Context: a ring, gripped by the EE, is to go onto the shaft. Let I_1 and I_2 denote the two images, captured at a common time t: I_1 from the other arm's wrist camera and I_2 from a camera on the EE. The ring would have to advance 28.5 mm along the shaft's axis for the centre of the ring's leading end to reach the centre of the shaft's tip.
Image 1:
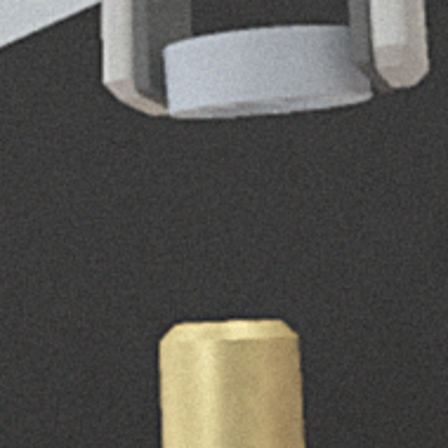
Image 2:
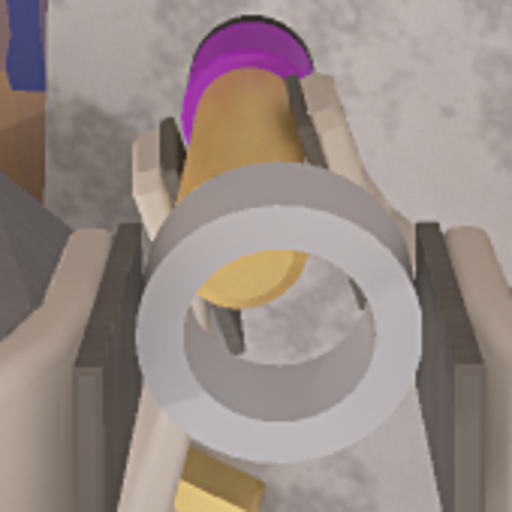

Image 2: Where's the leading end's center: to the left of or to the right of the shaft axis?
right
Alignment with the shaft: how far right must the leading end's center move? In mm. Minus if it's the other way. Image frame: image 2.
-4.4
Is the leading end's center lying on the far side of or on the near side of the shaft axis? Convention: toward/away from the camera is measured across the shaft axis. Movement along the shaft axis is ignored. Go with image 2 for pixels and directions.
near side
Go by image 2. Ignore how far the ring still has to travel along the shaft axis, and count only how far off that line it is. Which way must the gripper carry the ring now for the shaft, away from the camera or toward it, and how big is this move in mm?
Away from the camera, 7.3 mm.
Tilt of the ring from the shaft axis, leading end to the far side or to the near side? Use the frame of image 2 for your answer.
near side
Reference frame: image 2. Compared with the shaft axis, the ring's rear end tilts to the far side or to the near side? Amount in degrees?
far side, 9°
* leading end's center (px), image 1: [270, 107]
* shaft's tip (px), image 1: [228, 323]
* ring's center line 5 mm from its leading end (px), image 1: [266, 70]
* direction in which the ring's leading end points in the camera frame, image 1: [0.09, 1.00, -0.01]
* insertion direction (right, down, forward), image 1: [0.04, 0.99, -0.17]
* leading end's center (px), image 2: [278, 284]
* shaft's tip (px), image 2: [240, 246]
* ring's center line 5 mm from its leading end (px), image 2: [279, 313]
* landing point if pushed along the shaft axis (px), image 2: [278, 188]
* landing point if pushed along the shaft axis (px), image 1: [280, 322]
